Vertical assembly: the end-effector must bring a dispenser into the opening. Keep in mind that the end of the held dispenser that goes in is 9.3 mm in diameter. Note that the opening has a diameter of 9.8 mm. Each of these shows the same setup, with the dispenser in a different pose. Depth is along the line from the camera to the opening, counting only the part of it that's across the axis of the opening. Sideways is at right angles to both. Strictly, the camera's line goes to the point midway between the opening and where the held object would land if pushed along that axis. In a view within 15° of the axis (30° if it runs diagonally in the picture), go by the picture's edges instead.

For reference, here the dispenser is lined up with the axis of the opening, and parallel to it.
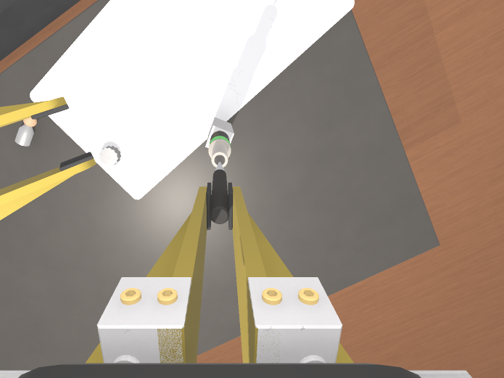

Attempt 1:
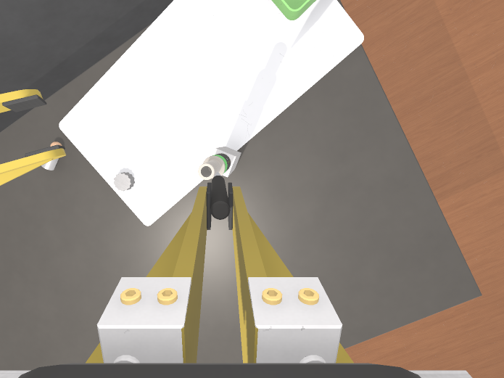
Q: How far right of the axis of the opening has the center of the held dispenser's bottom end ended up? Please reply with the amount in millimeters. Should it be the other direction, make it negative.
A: 10
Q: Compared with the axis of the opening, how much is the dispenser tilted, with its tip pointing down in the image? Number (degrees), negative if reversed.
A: -3.5
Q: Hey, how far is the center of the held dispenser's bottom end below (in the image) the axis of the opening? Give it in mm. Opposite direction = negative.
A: 1
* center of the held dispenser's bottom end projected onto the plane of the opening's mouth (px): [217, 172]
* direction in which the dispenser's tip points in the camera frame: [-0.02, -0.26, 0.97]

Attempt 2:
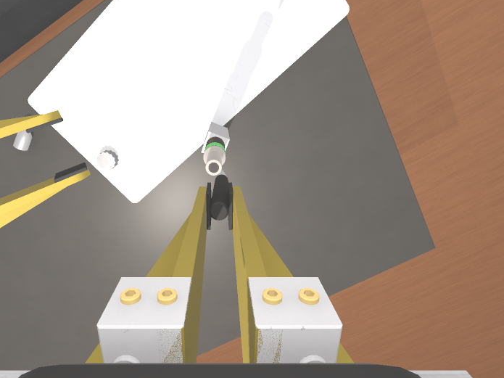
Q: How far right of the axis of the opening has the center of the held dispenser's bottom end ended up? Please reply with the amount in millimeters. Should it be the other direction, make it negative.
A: 8
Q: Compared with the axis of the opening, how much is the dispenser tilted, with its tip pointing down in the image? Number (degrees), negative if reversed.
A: 4.8
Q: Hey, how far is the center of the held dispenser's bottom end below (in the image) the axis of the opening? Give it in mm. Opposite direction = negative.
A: 0
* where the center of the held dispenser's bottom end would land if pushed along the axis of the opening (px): [222, 167]
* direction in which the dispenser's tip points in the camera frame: [0.02, -0.27, 0.96]

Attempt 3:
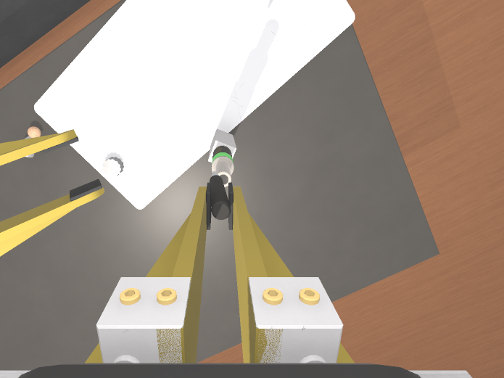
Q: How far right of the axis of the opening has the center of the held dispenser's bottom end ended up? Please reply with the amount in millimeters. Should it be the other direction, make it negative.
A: -8
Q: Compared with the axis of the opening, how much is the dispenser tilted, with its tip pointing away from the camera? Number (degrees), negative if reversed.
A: 5.3
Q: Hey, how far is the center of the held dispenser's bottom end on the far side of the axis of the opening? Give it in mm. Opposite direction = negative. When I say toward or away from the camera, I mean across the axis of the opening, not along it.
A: -9
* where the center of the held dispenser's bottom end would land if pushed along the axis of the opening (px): [214, 169]
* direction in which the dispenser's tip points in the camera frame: [-0.05, -0.26, 0.96]

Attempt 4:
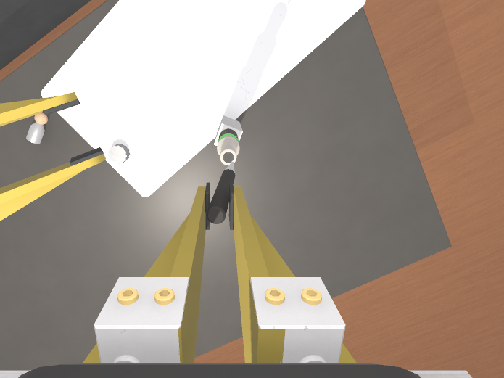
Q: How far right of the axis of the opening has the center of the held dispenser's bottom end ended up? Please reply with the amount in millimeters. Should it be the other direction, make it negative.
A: 4
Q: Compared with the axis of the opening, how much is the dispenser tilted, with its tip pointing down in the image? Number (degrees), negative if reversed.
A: -0.1
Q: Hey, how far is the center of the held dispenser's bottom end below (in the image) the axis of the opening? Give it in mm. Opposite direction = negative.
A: 2
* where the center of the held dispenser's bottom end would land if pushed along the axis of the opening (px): [232, 159]
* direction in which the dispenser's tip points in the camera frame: [0.11, -0.35, 0.93]

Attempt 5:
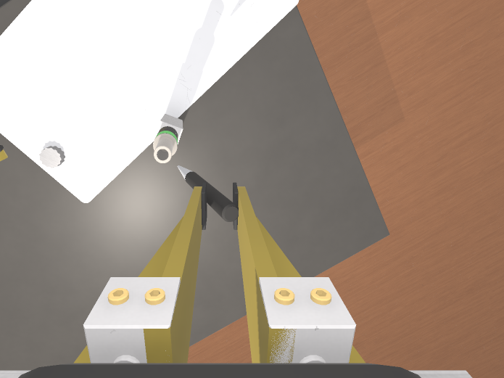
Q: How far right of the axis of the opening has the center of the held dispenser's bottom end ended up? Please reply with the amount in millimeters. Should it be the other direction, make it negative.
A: 13
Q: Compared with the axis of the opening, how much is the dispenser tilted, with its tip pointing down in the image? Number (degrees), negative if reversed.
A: 0.7
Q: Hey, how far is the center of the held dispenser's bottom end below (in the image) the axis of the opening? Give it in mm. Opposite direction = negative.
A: 10
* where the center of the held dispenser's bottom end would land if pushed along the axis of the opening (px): [178, 165]
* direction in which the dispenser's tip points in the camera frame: [-0.35, -0.31, 0.88]

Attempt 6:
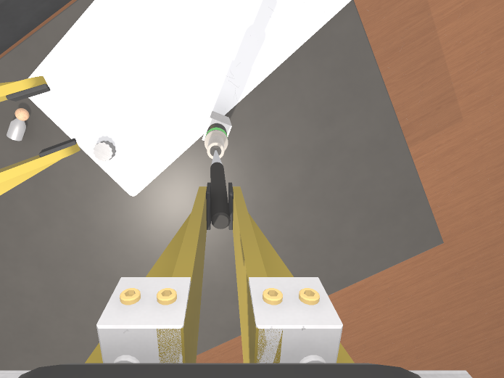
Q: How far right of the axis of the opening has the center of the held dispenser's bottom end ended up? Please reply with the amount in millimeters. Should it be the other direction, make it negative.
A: 0
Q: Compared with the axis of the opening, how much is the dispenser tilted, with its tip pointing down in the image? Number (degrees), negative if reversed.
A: -6.6
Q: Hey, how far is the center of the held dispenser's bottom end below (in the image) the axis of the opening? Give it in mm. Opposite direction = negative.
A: 0
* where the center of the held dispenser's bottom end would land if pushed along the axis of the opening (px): [215, 151]
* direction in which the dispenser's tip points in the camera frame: [-0.03, -0.46, 0.89]

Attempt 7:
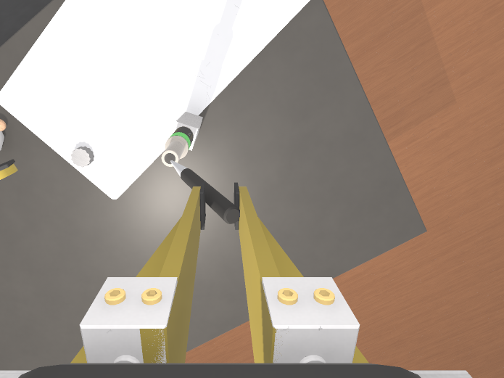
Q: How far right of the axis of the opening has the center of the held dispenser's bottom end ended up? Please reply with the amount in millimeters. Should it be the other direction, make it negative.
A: 2
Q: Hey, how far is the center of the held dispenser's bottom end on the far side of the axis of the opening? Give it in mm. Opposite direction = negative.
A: -1
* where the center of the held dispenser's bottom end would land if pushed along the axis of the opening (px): [173, 158]
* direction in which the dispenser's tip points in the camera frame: [-0.40, -0.35, 0.84]
